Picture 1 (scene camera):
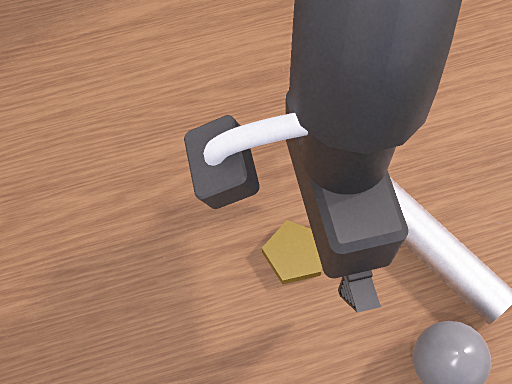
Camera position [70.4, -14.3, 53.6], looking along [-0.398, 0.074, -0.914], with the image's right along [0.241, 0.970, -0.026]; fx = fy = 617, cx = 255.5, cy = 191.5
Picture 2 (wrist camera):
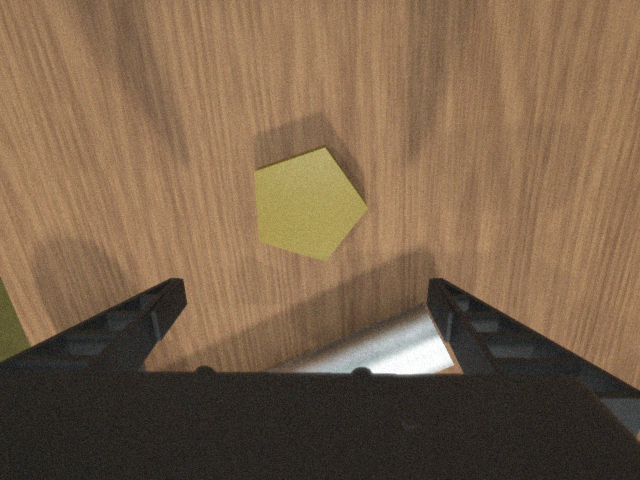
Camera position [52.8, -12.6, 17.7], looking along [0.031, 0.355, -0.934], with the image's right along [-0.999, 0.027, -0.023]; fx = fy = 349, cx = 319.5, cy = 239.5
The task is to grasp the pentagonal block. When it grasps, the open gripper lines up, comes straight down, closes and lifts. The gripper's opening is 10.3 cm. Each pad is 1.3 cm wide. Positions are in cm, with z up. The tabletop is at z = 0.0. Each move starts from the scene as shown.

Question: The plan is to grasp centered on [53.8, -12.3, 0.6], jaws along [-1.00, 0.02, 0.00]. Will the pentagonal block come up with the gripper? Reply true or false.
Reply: false

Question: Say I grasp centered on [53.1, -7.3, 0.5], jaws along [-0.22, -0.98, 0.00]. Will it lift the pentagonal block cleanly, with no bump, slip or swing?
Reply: Yes

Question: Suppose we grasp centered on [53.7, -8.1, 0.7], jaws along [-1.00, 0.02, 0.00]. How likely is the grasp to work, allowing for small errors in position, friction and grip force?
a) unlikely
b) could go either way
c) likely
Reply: c
